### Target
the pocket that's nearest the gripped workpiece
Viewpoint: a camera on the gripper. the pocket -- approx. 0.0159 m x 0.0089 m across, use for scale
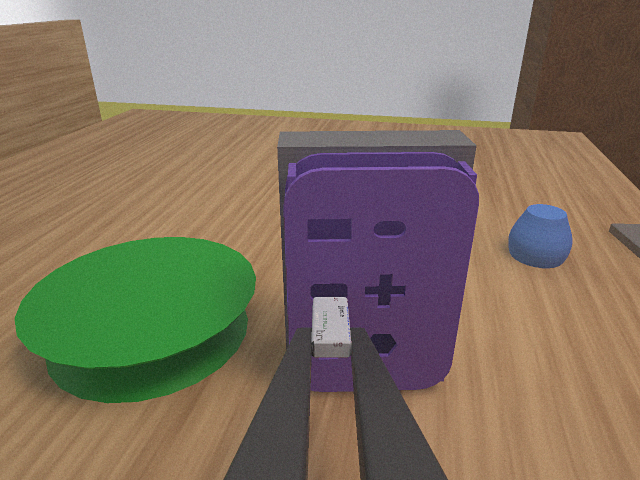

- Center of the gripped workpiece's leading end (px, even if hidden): (330,303)
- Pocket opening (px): (329,292)
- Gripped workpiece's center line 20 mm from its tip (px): (330,331)
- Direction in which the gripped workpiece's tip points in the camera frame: [0.00, -0.40, 0.92]
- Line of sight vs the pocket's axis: 34°
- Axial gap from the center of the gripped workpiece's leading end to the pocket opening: 0.92 cm
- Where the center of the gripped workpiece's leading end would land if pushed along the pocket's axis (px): (329,291)
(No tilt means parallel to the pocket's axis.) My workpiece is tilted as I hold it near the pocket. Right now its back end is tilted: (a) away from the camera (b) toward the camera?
b
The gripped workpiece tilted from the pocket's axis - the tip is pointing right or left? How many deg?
Right, 2°
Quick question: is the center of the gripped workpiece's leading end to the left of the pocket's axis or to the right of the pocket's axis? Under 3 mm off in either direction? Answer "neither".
neither
